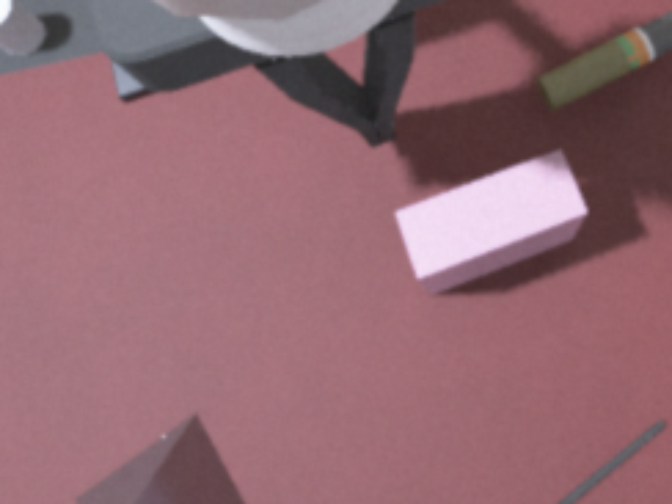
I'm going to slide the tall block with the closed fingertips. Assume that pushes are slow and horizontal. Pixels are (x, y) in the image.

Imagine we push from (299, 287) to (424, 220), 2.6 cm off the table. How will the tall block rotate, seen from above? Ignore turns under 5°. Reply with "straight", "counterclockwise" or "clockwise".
clockwise
